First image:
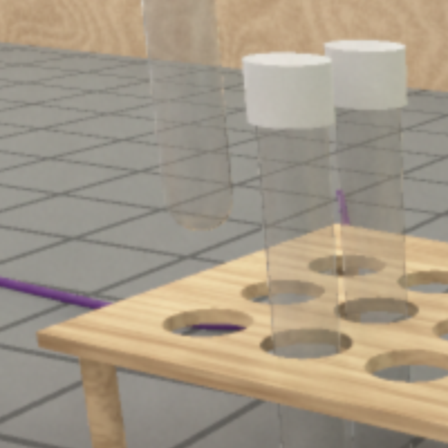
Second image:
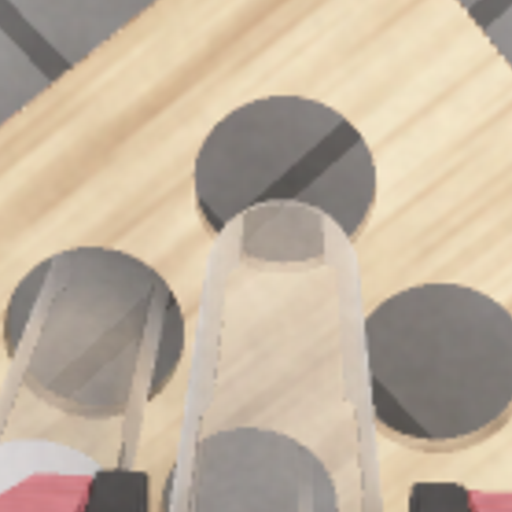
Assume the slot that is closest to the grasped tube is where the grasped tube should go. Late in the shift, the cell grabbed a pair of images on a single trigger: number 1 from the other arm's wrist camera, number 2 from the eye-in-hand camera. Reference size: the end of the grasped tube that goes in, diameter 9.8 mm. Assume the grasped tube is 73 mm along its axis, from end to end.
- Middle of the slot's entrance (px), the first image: (208, 322)
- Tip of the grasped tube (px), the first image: (201, 229)
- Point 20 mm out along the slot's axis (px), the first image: (194, 192)
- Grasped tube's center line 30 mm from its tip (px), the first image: (180, 15)
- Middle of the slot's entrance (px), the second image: (284, 185)
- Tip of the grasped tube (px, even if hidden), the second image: (282, 253)
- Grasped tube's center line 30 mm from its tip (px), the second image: (278, 445)
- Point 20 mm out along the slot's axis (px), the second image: (281, 274)
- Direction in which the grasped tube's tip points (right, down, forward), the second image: [0.02, -0.22, 0.98]
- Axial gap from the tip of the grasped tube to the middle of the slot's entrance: 14.4 mm
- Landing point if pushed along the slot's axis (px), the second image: (284, 191)
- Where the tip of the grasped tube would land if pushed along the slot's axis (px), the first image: (211, 321)

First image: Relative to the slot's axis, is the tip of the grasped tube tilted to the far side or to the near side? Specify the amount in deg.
0°

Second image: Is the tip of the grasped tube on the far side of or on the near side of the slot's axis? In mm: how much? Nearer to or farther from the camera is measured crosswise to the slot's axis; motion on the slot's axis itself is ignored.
Far side, 0.5 mm
